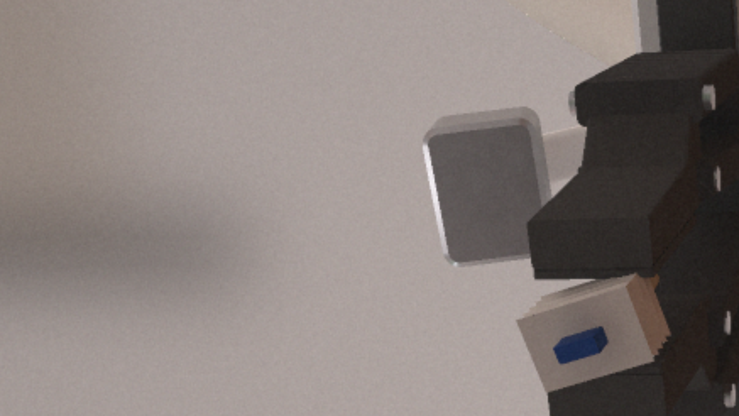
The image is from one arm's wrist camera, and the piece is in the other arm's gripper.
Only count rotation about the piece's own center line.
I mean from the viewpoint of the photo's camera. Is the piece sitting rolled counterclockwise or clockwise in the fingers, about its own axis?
counterclockwise

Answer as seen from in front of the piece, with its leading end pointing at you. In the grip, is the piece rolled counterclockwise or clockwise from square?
counterclockwise
